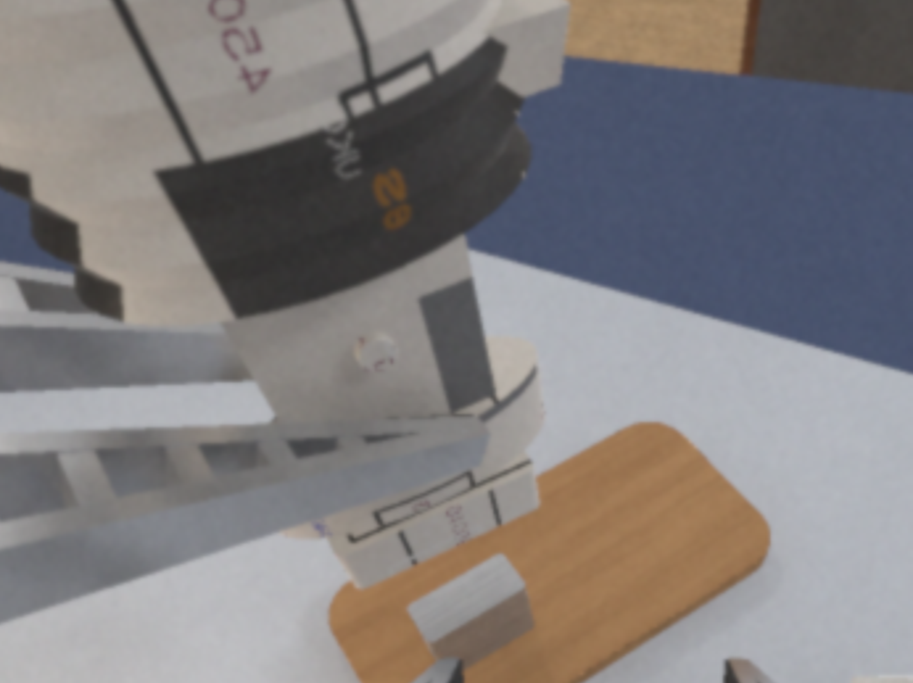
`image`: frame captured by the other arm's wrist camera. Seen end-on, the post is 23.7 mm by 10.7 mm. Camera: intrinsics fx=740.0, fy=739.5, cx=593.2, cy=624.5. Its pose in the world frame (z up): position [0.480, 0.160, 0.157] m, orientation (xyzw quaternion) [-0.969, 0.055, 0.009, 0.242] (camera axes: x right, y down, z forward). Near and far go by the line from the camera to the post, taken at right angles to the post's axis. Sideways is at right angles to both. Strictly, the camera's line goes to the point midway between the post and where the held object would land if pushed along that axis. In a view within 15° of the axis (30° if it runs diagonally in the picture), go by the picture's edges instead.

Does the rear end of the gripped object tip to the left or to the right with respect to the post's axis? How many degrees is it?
0°

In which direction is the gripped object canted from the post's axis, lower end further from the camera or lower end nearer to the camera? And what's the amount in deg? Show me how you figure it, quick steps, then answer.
If it were straight, the gripped object would be seen about 40° from end-on
It's seen about 38° from end-on
Its rear end leans 40 - 38 = 2° nearer to the camera, so its lower end points further from the camera
Final answer: 2° further

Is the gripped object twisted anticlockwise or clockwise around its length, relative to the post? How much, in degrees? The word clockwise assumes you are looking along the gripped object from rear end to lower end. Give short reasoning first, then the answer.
Across its lower end, its midline runs from x=335, y=545 to x=515, y=464
Matched to the post, that would run from x=339, y=551 to x=511, y=458
So it's rolled about 5° clockwise
Final answer: 5° clockwise

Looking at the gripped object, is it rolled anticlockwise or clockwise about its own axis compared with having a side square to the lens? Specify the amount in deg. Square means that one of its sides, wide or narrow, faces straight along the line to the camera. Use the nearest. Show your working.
Across its lower end, its midline runs from x=335, y=545 to x=515, y=464
Square to the camera, that would run from x=332, y=536 to x=519, y=471
So it's rolled about 6° anticlockwise
Final answer: 6° anticlockwise

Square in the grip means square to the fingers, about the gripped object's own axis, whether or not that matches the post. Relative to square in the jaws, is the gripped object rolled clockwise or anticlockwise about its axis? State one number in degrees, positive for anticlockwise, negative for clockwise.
-5

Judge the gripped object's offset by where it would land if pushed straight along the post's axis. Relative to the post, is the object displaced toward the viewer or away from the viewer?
Away from the viewer

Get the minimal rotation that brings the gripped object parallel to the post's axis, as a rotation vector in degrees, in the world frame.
[-2, -1, 0]

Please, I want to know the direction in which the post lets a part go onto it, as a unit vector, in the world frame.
[0.00, 0.00, -1.00]

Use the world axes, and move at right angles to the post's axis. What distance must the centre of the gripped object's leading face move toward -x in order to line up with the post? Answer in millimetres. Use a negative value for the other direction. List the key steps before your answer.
Move to the right ≈ 0.4 mm, along [0.96, 0.29, 0.00]
Move further from the camera ≈ -2.3 mm, along [-0.29, 0.96, 0.00]
x: 0.4 × 0.96 + -2.3 × -0.29 = 1.1 mm
Final answer: -1.1
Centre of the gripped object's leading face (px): x=427, y=503
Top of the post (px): x=466, y=596
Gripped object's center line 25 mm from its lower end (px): x=389, y=403
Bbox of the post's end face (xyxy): [405, 551, 527, 644]
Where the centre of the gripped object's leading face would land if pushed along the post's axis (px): x=461, y=588
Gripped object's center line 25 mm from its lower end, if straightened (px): x=387, y=399
